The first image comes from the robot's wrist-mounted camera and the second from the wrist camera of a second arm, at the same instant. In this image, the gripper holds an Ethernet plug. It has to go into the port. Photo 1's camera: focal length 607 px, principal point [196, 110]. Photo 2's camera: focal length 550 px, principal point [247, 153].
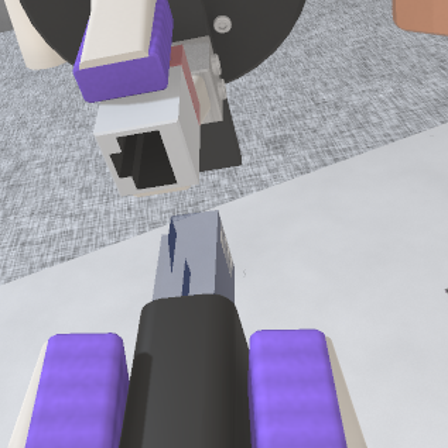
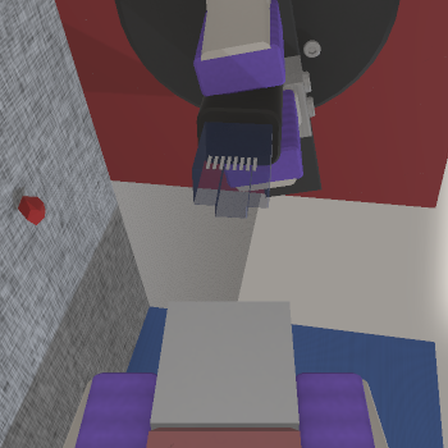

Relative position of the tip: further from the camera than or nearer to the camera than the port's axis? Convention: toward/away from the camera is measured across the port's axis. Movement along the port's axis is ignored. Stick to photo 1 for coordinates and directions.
Nearer

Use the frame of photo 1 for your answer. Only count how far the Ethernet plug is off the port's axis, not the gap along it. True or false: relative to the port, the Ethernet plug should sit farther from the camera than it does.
True

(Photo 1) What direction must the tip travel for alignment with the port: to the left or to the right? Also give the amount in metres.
0.0094 m left

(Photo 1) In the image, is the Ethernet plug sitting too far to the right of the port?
Yes

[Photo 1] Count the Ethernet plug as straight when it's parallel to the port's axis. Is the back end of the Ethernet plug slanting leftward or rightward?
It slants leftward.

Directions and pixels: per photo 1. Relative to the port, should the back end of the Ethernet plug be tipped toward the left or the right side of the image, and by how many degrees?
Toward the right side, 3 degrees

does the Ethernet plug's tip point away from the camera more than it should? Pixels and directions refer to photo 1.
yes

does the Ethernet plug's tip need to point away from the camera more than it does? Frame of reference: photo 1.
no
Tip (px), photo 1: [203, 241]
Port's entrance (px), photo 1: [147, 161]
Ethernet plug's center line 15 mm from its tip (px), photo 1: [197, 332]
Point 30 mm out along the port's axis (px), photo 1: [129, 317]
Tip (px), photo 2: [230, 189]
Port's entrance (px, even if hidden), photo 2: [230, 336]
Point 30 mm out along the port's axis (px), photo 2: [234, 194]
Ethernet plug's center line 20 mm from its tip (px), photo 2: [241, 125]
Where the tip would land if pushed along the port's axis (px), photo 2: [226, 284]
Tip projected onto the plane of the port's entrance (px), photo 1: [204, 153]
